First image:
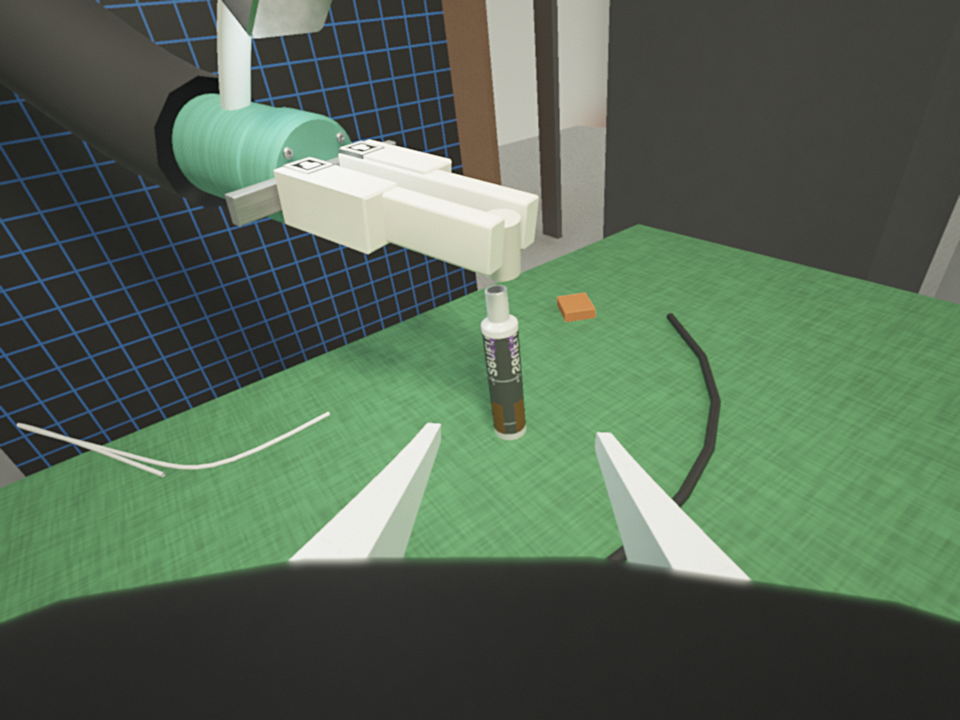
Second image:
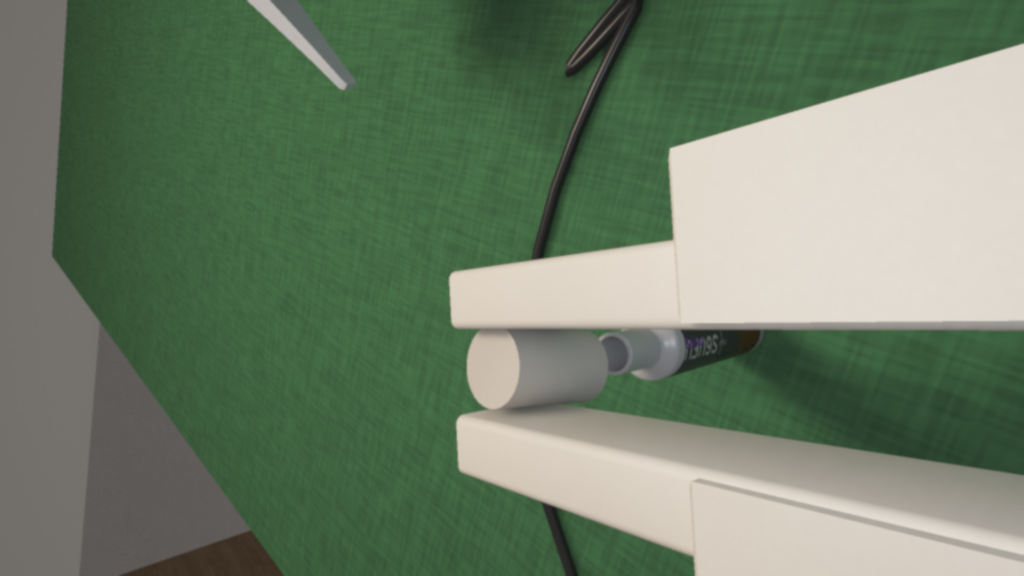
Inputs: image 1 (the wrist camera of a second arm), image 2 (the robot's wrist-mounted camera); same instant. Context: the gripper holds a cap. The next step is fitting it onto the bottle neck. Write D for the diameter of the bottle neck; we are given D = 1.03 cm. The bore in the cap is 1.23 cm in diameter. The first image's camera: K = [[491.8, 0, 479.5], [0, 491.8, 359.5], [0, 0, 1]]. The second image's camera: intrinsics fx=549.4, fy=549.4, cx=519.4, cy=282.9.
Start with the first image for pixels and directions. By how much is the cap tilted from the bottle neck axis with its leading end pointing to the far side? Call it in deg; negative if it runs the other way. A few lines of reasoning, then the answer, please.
Leading end at [502, 271]
10 mm back along its center line: [501, 252]
If it were straight, that would be at [500, 250]
The difference has a component of 1.4 px to the near side
At about 0.85 px/mm, that's 1.4 / 0.85 = 1.6 mm
Its rear end leans asin(1.6 / 10) = 9° that way, so its leading end points to the far side
=> 9

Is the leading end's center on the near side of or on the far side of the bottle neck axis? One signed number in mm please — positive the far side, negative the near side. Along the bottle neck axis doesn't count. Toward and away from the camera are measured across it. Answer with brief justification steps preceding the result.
The first image: leading end at [502, 271], bottle neck at [495, 289]
The second image: leading end at [580, 365], bottle neck at [612, 354]
Let g be the gap along the axis, d the offset away from the first image's camera, and s the offset to the right in the first image
s ≈ 3.7 mm
In the first image it looks 7.7 mm out along the axis: 0.9 g + 0.43 d = 7.7
In the second image it looks 1.2 mm across the axis (down is positive): 0.92 d + 0.38 s = 1.2
Solving: g = 8.7 mm, d = -0.2 mm
=> -0.2

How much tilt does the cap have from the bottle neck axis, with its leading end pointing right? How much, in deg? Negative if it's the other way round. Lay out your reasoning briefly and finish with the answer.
Leading end at [502, 271]
10 mm back along its center line: [501, 252]
If it were straight, that would be at [500, 250]
The difference has a component of 1.2 px right
At about 2.28 px/mm, that's 1.2 / 2.28 = 0.5 mm
Its rear end leans asin(0.5 / 10) = 3° that way, so its leading end points left
=> -3

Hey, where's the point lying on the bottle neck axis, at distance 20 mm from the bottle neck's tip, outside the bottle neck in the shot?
[491, 248]

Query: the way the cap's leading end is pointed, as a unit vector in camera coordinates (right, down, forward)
[0.06, 0.73, 0.68]

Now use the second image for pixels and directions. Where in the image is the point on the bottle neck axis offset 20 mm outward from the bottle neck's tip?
[562, 364]

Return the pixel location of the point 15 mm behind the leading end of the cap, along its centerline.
[532, 366]

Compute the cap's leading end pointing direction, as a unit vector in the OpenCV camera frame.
[0.75, 0.09, 0.66]

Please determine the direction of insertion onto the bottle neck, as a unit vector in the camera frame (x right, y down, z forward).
[0.65, -0.01, 0.76]

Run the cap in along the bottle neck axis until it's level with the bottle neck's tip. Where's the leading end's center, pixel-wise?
[600, 361]

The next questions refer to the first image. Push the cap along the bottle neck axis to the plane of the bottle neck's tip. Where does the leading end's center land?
[503, 289]
